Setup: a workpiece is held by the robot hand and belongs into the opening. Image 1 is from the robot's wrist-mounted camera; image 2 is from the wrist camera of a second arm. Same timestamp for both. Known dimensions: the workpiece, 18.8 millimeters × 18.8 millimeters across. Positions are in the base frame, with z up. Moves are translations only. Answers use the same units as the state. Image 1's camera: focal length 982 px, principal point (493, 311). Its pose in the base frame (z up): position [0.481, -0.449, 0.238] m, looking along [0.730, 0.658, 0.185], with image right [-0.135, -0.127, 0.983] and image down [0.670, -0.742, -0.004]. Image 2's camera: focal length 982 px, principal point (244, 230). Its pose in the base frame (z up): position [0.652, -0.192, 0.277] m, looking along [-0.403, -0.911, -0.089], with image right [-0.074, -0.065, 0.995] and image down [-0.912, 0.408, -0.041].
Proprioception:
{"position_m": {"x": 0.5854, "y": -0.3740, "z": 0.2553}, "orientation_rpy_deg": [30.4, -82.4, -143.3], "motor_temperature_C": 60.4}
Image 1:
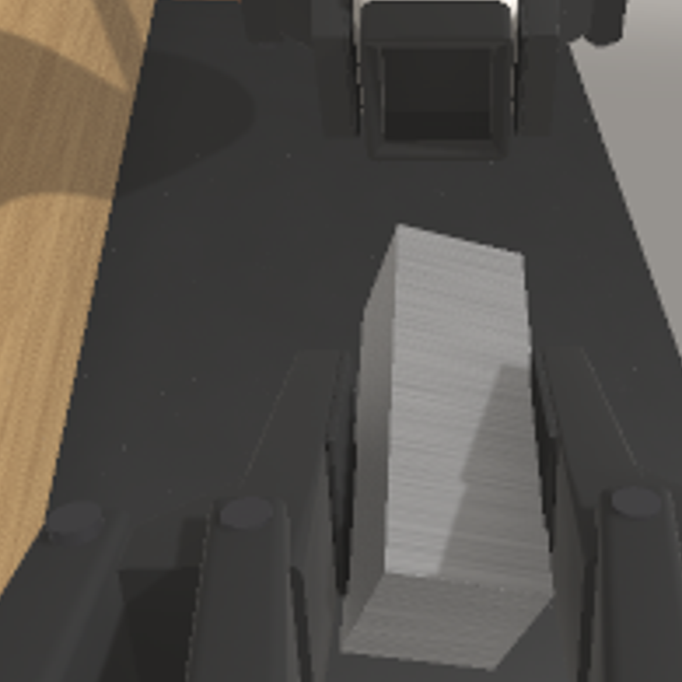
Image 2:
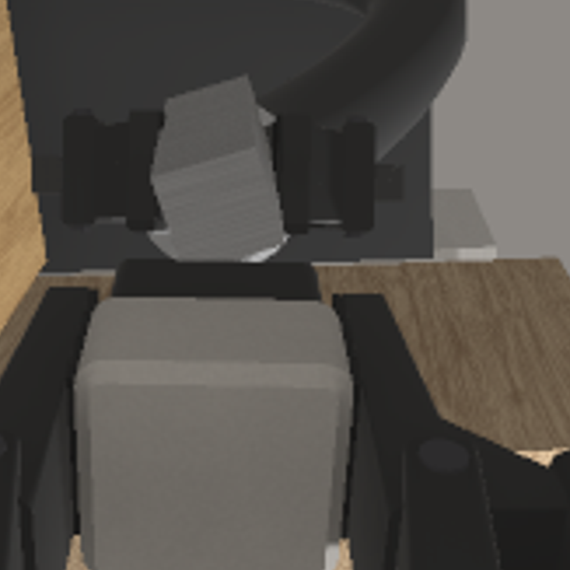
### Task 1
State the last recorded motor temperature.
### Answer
60.4 C
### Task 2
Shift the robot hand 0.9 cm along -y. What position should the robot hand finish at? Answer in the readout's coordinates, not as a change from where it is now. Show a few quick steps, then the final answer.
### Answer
Now at {"x": 0.5854, "y": -0.3740, "z": 0.2553}
Move by {"x": 0.0000, "y": -0.0090, "z": 0.0000}
x: 0.5854 + 0.0000 = 0.5854
y: -0.3740 - 0.0090 = -0.3830
z: 0.2553 + 0.0000 = 0.2553
So: {"x": 0.5854, "y": -0.3830, "z": 0.2553}
